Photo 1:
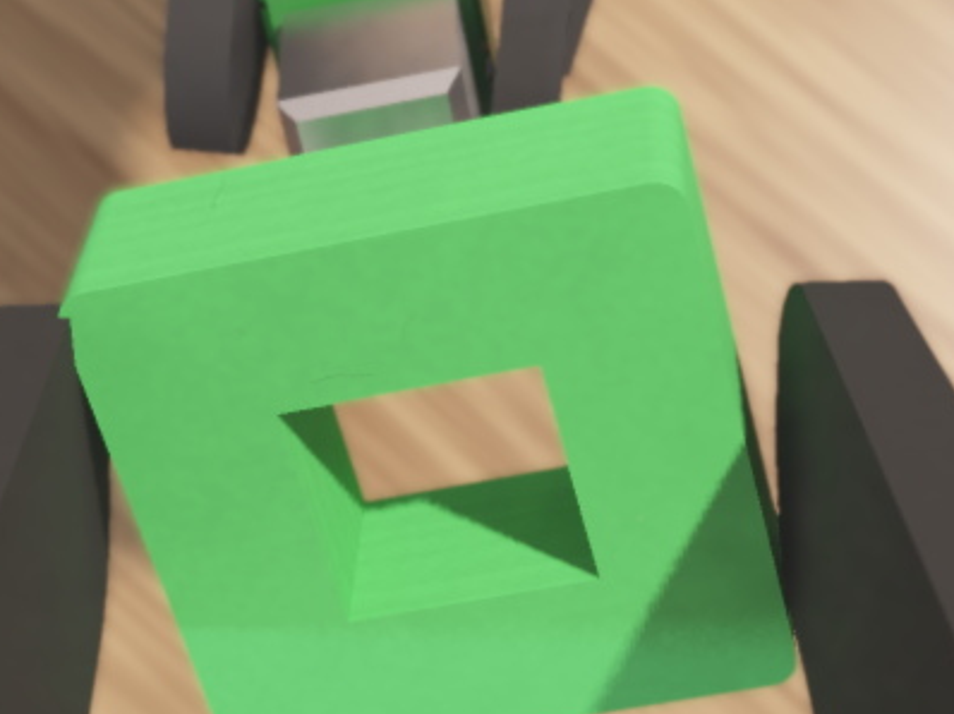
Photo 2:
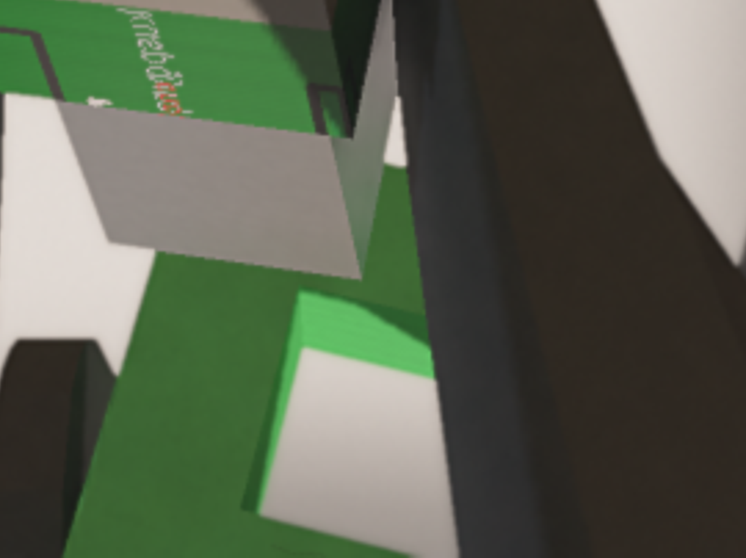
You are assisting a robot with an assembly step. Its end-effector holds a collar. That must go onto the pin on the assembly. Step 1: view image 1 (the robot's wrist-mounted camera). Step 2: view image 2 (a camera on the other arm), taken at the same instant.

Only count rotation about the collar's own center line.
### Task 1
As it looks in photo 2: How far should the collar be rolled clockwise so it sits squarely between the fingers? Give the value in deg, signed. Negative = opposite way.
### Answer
-13
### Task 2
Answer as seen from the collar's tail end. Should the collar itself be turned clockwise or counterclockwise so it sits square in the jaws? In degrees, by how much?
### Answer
13 degrees clockwise
